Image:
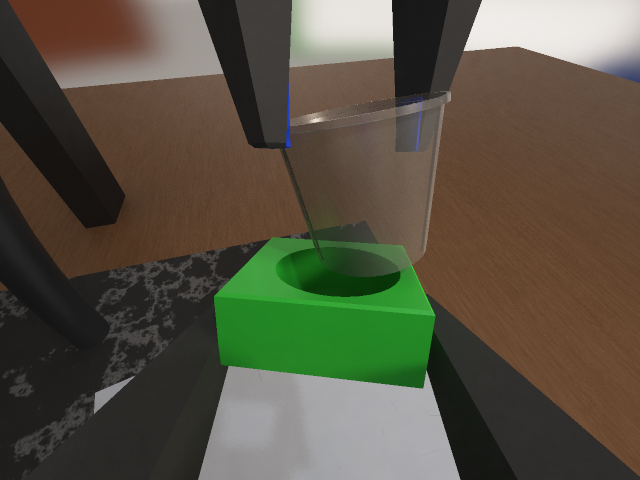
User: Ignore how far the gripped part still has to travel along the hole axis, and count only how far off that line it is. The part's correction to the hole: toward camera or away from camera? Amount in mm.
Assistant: Toward camera, 10.7 mm.
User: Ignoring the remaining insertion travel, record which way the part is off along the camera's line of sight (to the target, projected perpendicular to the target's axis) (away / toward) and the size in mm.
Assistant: Away, 10.7 mm
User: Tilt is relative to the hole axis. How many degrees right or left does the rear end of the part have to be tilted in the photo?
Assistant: 10° right.
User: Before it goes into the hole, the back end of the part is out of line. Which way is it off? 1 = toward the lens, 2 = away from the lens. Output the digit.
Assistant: 1
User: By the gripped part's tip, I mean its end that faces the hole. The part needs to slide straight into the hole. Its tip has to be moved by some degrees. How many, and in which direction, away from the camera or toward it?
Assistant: 11 degrees, toward the camera.
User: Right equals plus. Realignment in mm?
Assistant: -12.1 mm
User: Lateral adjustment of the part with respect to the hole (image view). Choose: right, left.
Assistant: Left
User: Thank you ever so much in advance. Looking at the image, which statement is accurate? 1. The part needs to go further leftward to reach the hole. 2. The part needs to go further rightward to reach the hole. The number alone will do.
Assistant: 1
